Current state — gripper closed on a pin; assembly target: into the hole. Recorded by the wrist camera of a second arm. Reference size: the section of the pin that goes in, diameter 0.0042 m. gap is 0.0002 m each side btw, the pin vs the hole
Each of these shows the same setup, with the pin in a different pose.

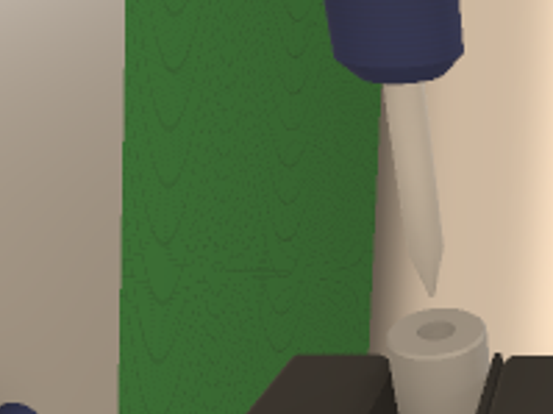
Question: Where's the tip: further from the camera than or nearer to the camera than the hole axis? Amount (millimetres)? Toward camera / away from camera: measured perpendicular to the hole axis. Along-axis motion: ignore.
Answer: 0.0 mm
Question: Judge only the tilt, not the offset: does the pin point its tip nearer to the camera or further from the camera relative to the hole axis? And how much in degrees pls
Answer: 0 deg
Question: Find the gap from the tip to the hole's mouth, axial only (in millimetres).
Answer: 4.8

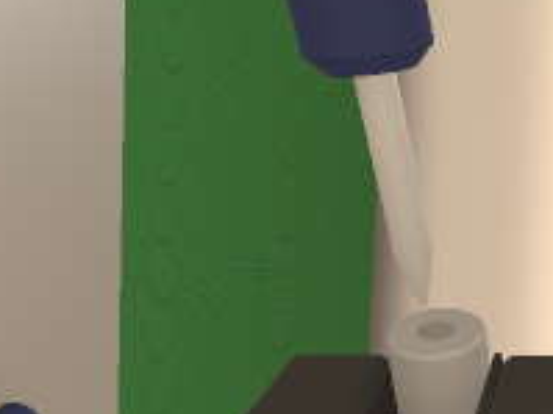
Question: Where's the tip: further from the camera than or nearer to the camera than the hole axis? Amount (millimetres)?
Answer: 3.9 mm nearer
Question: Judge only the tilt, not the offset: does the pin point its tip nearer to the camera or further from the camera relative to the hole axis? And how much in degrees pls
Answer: 6 deg nearer
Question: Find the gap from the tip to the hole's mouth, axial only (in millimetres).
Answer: 5.8

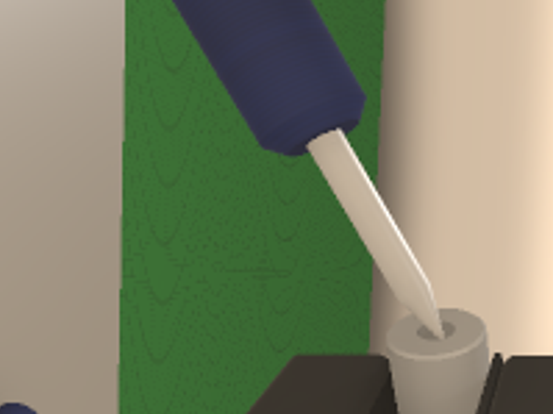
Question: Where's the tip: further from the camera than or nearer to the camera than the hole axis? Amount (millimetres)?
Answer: 3.8 mm nearer
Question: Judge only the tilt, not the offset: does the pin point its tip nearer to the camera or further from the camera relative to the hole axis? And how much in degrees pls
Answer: 26 deg nearer
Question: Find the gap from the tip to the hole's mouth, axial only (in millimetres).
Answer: 1.1

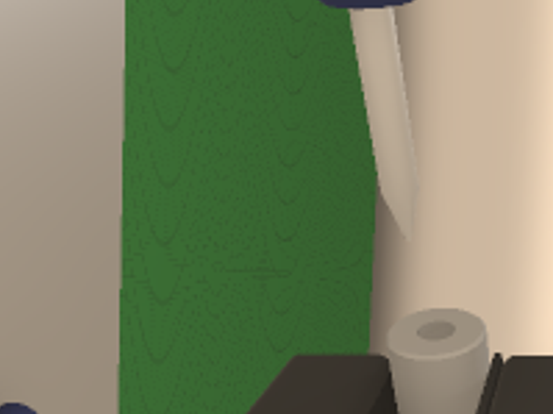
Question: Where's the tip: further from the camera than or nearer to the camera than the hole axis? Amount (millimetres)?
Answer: 1.3 mm further
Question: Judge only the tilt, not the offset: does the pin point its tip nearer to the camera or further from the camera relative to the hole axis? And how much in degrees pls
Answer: 1 deg further
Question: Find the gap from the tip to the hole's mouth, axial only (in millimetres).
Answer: 11.8

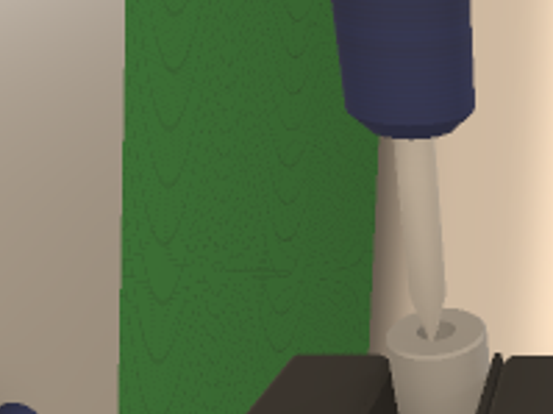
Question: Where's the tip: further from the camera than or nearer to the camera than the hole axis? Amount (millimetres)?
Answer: 2.4 mm nearer
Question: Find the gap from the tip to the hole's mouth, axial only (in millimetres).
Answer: 0.2

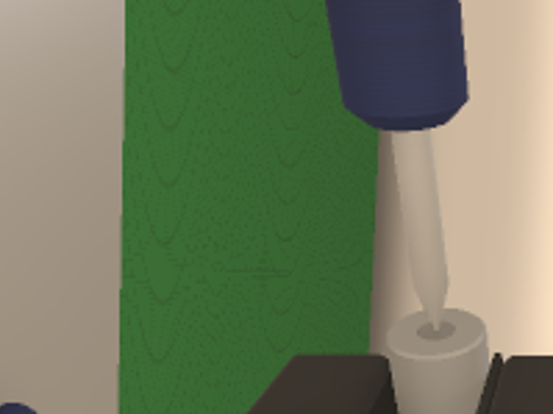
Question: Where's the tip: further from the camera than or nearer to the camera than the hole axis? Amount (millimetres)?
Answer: 0.0 mm
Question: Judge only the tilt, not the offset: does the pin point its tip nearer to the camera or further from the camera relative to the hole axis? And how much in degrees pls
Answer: 0 deg
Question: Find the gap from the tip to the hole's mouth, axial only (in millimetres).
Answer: 0.2

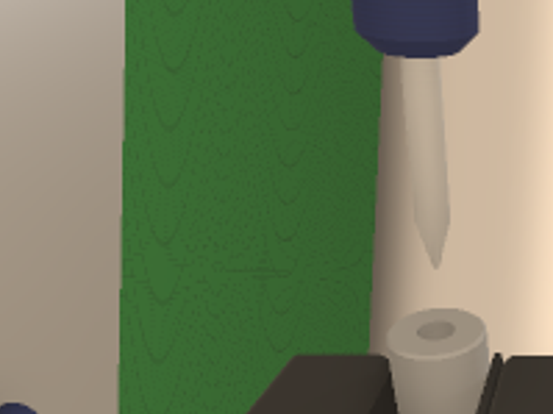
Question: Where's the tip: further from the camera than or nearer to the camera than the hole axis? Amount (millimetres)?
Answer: 4.6 mm further
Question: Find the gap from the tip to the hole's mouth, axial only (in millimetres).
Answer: 6.2

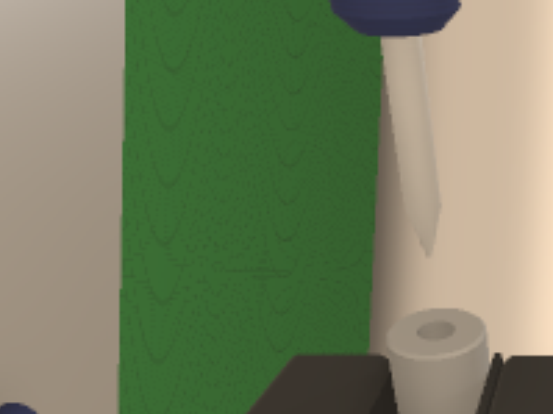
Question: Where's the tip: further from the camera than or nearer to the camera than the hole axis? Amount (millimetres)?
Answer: 3.3 mm further
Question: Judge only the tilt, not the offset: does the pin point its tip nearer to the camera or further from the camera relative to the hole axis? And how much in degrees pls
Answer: 0 deg
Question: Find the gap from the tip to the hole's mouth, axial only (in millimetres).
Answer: 8.6
